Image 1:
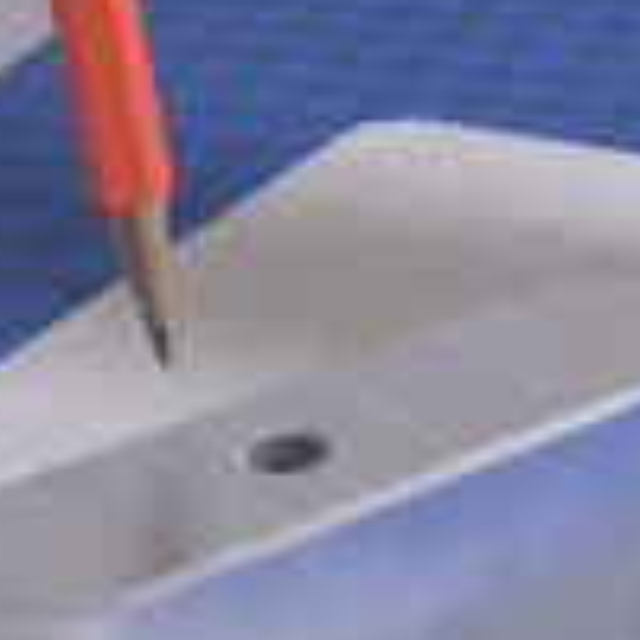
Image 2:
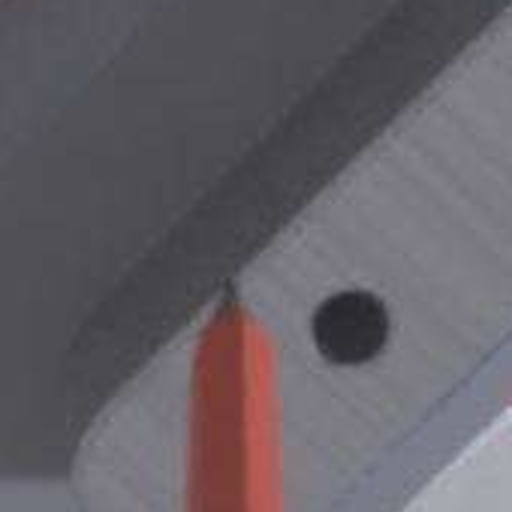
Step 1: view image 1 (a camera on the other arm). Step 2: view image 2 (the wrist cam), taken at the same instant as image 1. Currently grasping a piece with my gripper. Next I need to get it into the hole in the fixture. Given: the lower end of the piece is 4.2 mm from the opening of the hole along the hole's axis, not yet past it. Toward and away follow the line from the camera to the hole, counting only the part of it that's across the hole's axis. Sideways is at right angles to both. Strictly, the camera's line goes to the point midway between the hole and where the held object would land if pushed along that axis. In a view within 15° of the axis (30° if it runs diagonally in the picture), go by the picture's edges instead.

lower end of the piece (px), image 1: (166, 366)
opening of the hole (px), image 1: (286, 448)
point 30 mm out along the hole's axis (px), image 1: (263, 125)
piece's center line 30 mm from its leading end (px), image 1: (103, 51)
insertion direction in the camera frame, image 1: [0.03, 0.94, 0.34]
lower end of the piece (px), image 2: (231, 284)
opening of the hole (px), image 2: (351, 331)
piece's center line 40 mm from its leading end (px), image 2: (233, 475)
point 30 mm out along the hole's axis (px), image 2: (411, 465)
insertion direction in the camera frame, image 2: [-0.08, -0.21, 0.97]
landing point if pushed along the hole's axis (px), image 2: (226, 268)
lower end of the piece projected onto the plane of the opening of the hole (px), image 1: (169, 409)
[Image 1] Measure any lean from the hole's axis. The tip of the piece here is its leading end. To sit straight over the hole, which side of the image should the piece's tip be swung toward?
Left
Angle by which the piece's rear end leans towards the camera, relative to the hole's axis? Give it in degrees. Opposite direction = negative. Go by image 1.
-1
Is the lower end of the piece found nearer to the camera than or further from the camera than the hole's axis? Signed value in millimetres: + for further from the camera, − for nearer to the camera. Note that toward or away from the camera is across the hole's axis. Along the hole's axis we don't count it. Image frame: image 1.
9.5
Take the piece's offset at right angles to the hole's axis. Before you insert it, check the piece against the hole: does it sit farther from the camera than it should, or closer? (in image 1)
Farther
